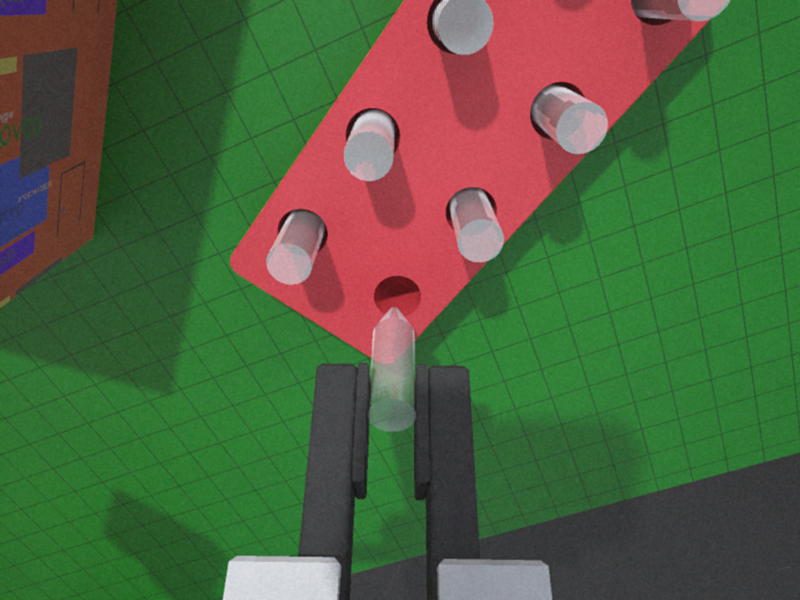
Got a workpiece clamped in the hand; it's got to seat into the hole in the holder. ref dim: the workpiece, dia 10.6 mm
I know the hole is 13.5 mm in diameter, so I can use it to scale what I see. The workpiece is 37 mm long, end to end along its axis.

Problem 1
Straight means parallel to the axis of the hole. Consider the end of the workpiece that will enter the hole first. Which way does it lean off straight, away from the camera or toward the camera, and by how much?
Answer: Toward the camera, 9°
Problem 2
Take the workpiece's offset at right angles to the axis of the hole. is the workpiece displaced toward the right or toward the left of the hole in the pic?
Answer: toward the left
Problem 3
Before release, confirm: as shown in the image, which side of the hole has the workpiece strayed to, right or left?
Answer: Left
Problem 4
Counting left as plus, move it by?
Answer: -0.8 mm
